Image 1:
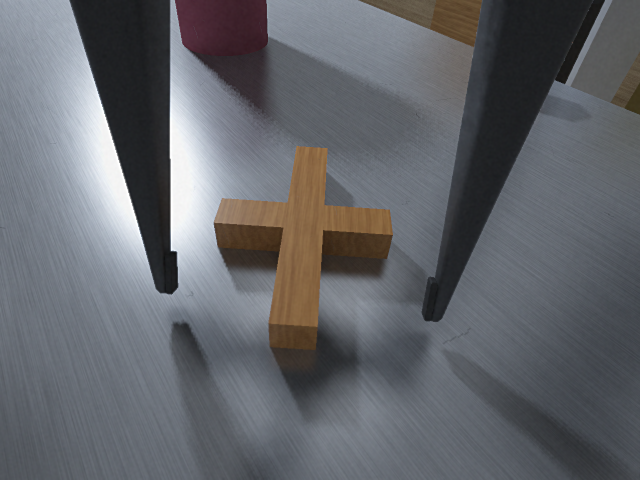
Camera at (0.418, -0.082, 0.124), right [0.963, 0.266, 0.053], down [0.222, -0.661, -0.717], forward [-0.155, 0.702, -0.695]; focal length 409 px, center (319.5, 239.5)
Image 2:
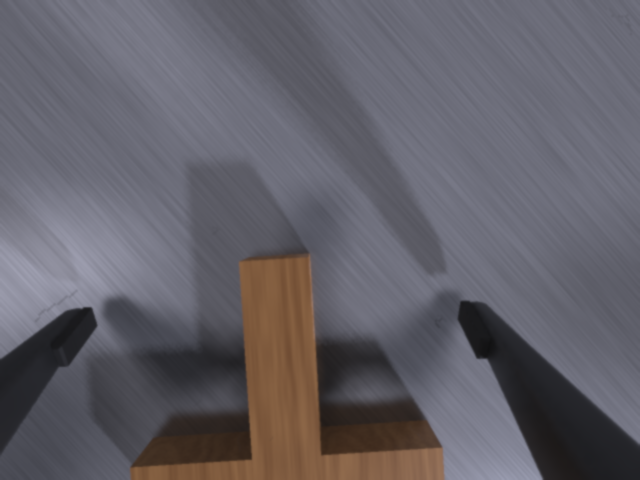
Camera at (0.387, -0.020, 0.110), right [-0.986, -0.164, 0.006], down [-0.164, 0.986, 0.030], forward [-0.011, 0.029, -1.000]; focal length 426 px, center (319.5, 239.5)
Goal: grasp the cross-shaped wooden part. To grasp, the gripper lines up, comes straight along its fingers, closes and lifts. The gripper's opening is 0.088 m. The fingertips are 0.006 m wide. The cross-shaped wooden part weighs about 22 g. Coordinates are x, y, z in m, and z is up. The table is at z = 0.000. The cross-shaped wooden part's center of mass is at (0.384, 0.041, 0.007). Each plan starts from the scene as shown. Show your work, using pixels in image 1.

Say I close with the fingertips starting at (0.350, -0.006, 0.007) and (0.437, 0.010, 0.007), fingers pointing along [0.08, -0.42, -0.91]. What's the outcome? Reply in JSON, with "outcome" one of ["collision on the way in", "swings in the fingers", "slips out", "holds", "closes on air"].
Open fingertips: (175, 291) and (422, 317)
Their height above the table: 0.007 m
Way in: clear.
The fingers overlap it by 0.009 m from their tips.
Width at the pads: 0.015 m
Once gripped, the pads press on it head-on.
Weight: about 22 g
Center of mass: (304, 228)
The pads can hold that.
Answer: {"outcome": "holds"}

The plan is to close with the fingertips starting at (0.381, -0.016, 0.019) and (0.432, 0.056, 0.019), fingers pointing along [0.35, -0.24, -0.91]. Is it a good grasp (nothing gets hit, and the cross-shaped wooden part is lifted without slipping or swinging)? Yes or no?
Open fingertips: (243, 314) and (427, 207)
Their height above the table: 0.019 m
Way in: clear.
Between the pads: nothing. They close 0.005 m short of it.
Answer: No

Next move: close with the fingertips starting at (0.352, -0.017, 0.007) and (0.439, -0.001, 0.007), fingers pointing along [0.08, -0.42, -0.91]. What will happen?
Open fingertips: (163, 317) and (425, 344)
Their height above the table: 0.007 m
Way in: clear.
The fingers overlap it by 0.009 m from their tips.
Width at the pads: 0.015 m
Once gripped, the pads press on it head-on.
Weight: about 22 g
Center of mass: (304, 228)
The pads can hold that.
Answer: It's held firmly, and lifts cleanly.

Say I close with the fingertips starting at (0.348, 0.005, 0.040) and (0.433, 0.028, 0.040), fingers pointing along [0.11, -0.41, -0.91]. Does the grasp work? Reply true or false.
Open fingertips: (167, 200) and (438, 213)
Their height above the table: 0.040 m
Way in: clear.
Between the pads: nothing. They close 0.027 m short of it.
Answer: false

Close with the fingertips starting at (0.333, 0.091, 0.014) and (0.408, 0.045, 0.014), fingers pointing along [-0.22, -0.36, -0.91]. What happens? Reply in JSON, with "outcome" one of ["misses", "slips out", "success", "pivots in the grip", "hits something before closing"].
Open fingertips: (237, 134) and (363, 221)
Their height above the table: 0.014 m
Way in: a finger hits the cross-shaped wooden part at (368, 221).
Answer: {"outcome": "hits something before closing"}
